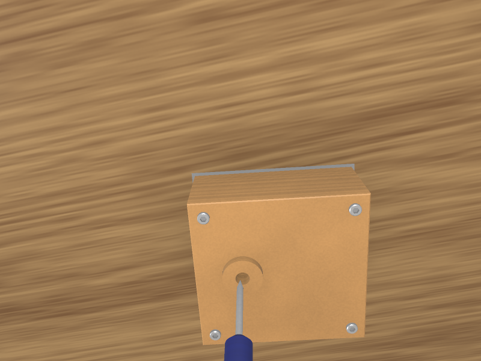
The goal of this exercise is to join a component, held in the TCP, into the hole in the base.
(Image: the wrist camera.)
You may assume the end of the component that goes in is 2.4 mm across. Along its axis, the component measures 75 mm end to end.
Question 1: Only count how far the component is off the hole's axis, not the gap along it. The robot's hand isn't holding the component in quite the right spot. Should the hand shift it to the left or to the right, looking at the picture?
It should shift it to the right.

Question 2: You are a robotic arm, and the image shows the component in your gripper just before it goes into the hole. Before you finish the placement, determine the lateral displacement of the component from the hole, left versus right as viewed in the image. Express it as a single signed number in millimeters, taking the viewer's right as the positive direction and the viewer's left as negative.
-1 mm

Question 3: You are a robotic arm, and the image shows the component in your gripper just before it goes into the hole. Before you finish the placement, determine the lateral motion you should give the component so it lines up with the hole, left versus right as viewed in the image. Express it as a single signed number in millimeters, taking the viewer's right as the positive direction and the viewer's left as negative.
+1 mm

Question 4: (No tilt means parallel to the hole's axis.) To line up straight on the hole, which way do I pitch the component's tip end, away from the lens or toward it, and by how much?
Away from the lens, 13°

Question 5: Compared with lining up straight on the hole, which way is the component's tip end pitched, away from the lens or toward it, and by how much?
Toward the lens, 13°

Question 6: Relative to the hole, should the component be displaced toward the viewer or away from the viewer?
Toward the viewer

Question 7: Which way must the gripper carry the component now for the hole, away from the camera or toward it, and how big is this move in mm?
Toward the camera, 1 mm.
